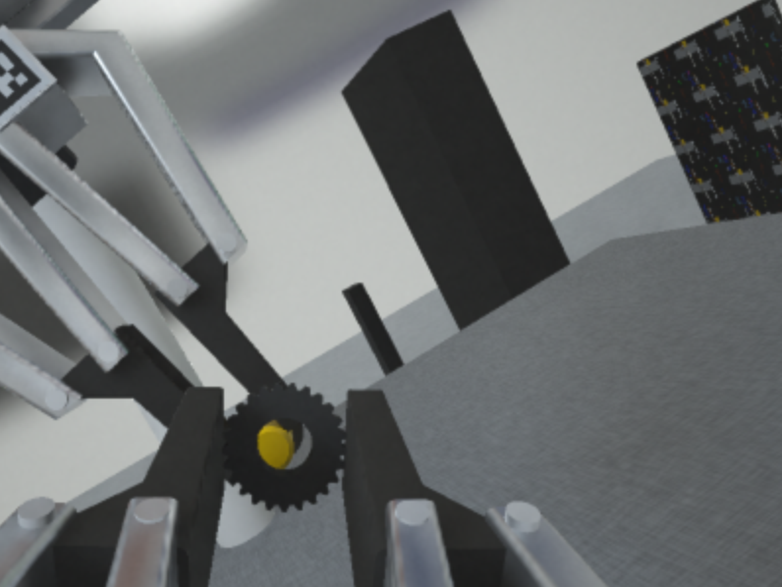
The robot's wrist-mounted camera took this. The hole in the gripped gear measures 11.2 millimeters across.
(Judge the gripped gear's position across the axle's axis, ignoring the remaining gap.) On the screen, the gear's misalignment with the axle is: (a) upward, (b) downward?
(a) upward
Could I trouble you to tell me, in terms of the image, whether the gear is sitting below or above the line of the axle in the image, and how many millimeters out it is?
Above, 2.6 mm
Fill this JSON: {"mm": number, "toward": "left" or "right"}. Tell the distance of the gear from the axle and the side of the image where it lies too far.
{"mm": 3.1, "toward": "right"}
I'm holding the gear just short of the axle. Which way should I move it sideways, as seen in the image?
Left.
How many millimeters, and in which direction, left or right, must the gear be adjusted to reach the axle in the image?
3.1 mm, left
